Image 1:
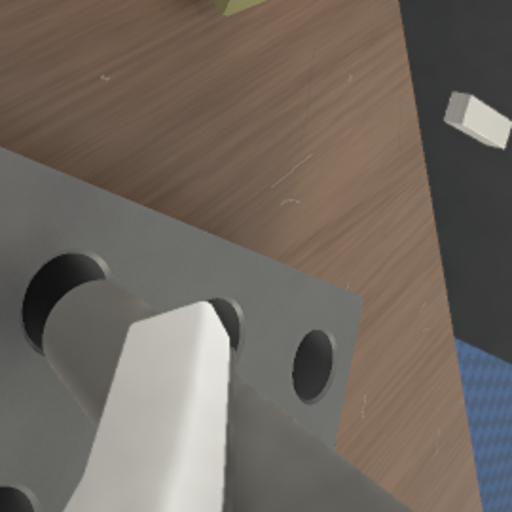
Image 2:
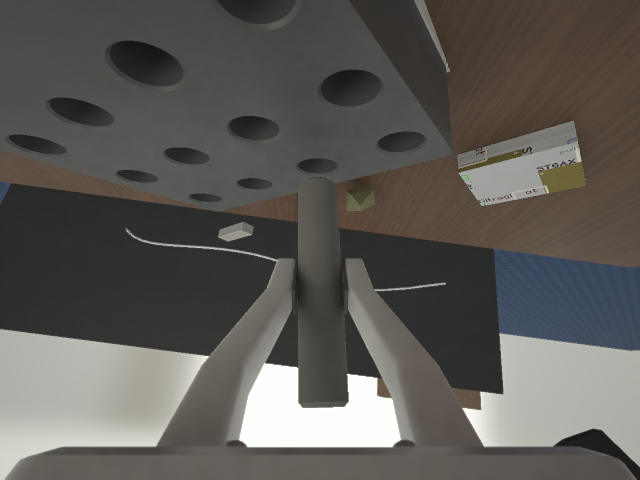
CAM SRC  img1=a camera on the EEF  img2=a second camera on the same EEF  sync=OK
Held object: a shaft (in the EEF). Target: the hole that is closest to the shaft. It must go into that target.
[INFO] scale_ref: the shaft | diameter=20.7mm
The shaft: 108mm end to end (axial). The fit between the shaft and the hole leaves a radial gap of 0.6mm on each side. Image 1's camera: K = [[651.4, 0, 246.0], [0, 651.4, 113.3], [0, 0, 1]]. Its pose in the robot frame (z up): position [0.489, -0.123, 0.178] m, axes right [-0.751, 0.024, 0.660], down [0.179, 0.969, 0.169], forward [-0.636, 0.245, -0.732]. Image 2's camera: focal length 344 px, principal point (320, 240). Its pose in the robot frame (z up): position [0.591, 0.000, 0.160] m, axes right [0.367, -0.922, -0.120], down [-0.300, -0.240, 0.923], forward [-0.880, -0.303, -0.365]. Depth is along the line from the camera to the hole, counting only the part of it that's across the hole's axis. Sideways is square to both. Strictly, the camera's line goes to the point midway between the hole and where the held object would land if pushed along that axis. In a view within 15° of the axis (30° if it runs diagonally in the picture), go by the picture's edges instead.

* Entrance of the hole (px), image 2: (317, 167)
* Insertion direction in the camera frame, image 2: [0.00, -0.98, 0.20]
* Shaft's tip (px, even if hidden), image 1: (90, 326)
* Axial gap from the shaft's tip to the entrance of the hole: 12 mm
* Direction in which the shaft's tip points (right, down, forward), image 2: [-0.03, -0.90, 0.44]
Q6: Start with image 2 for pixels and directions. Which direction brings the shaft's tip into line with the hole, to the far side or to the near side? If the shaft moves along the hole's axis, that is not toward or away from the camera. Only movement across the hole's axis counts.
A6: Far side
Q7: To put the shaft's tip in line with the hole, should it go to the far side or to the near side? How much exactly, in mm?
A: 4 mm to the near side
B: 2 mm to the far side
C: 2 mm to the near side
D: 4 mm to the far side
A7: D
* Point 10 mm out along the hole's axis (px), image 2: (317, 184)
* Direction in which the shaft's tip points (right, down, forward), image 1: [-0.55, -0.09, 0.83]
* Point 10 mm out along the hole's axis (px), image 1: (95, 311)
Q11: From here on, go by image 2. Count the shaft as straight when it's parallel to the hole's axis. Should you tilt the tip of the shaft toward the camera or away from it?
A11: toward
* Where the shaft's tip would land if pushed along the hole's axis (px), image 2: (317, 164)
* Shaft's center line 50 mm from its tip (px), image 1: (212, 451)
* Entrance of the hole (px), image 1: (70, 303)
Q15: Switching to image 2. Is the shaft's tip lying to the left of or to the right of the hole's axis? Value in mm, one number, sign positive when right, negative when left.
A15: 0
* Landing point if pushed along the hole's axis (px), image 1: (58, 315)
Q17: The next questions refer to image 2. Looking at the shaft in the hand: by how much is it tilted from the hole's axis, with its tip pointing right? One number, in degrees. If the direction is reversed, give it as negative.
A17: -1.5
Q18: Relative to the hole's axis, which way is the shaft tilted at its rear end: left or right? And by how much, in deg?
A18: Right, 1.5°
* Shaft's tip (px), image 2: (317, 186)
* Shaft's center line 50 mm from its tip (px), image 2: (319, 273)
